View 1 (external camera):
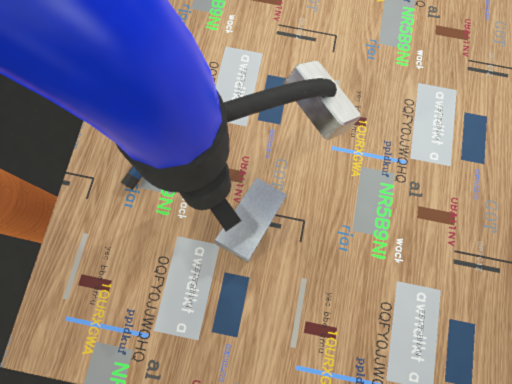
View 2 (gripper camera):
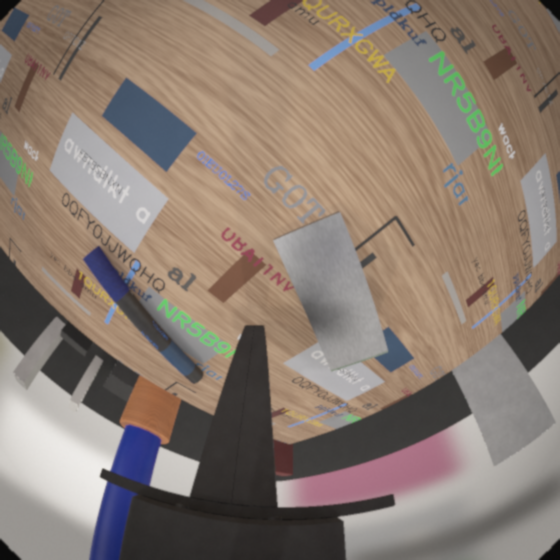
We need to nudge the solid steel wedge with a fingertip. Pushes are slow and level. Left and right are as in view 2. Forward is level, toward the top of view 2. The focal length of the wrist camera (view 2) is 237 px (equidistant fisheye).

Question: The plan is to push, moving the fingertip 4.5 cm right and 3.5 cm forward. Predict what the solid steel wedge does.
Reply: It slides, and turns clockwise by about 30° (seen from above).

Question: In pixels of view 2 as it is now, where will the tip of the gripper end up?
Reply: [327, 287]

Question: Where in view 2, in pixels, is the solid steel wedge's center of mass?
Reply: [341, 309]
